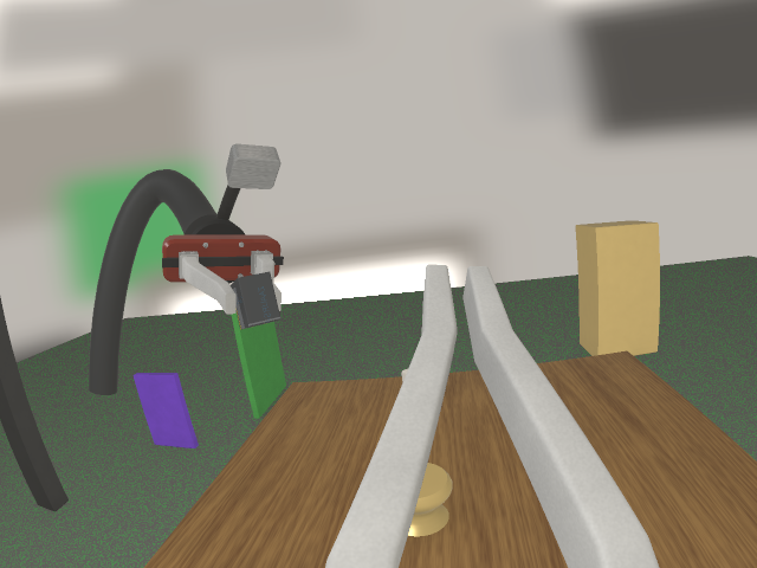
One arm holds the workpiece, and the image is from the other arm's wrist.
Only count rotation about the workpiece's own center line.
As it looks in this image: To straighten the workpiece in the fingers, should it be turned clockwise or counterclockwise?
clockwise
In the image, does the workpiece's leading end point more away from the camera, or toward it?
toward
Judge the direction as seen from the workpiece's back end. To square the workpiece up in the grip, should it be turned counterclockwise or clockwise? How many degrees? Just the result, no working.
counterclockwise, 9.2 degrees
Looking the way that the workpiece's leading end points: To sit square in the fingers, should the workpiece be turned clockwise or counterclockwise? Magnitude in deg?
counterclockwise, 9.2 degrees
